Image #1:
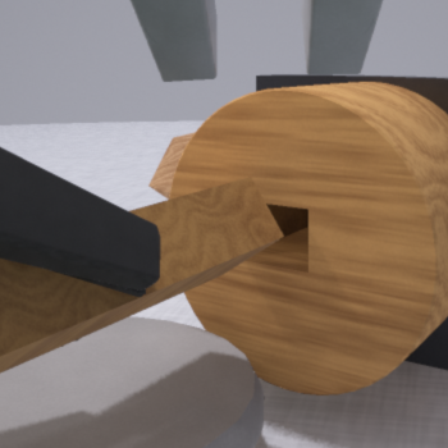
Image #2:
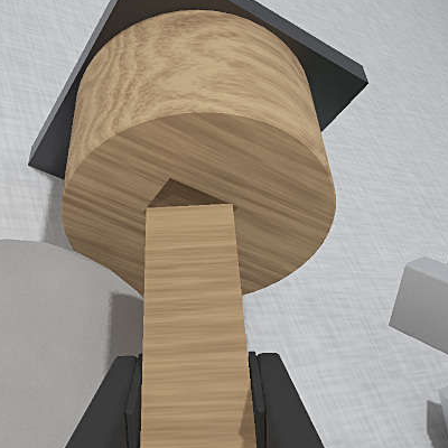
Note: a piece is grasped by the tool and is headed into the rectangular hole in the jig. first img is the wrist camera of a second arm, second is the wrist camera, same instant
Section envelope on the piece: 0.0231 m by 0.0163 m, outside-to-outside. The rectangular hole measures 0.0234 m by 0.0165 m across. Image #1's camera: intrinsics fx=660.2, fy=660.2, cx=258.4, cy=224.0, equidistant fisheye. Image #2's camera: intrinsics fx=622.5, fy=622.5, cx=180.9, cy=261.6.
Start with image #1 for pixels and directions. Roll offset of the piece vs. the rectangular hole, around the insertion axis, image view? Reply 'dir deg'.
ccw 34.3
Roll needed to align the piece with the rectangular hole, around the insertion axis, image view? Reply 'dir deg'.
cw 34.3
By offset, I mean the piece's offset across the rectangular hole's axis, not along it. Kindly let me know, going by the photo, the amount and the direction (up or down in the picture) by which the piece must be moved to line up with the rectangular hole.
Down, 4.8 mm
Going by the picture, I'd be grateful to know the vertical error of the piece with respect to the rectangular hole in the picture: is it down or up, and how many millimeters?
Up, 4.8 mm
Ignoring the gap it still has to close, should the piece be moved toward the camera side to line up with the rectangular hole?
Yes
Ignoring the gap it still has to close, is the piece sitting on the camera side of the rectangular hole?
No
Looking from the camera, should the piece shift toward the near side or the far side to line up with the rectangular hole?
Near side
